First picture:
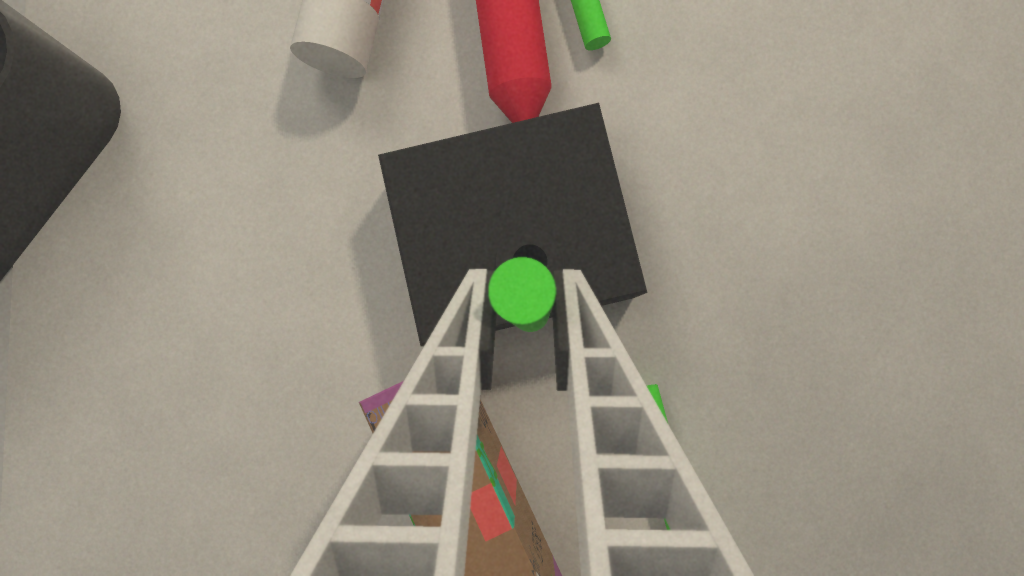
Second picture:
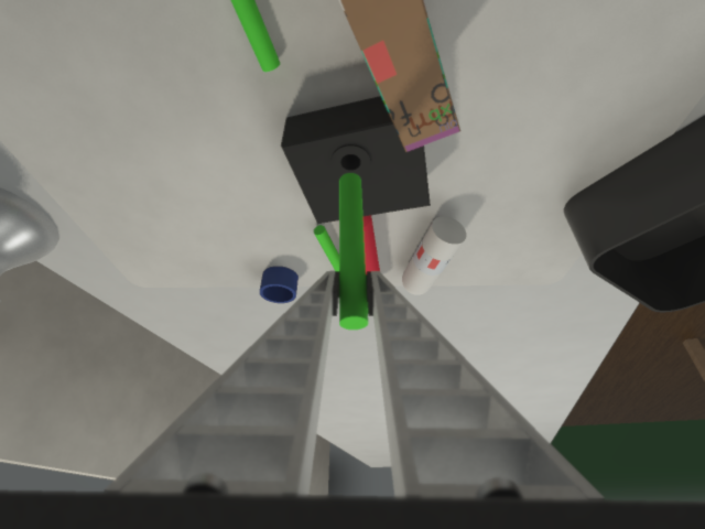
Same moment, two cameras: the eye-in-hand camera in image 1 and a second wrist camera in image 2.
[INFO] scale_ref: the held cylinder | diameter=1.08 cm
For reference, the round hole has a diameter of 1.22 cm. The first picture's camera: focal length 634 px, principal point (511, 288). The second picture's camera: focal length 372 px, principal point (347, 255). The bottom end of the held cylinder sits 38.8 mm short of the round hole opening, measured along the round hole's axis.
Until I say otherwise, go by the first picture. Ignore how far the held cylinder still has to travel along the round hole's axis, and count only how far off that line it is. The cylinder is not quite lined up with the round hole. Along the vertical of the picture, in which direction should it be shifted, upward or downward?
Upward
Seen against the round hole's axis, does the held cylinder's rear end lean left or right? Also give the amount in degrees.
Left, 2 degrees
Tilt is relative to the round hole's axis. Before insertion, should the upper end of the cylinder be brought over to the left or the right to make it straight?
right
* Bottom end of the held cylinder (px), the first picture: (530, 312)
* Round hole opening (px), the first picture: (529, 261)
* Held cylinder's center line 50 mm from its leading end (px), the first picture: (526, 301)
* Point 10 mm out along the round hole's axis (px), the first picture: (530, 258)
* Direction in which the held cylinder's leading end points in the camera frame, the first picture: [0.05, 0.08, 1.00]
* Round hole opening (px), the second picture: (350, 162)
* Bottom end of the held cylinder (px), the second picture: (350, 181)
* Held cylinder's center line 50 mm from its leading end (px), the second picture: (352, 263)
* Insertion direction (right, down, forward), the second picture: [0.01, -0.80, 0.60]
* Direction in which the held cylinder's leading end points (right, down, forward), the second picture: [-0.01, -0.80, 0.60]
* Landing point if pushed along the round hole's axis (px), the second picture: (350, 134)
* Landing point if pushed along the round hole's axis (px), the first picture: (529, 318)
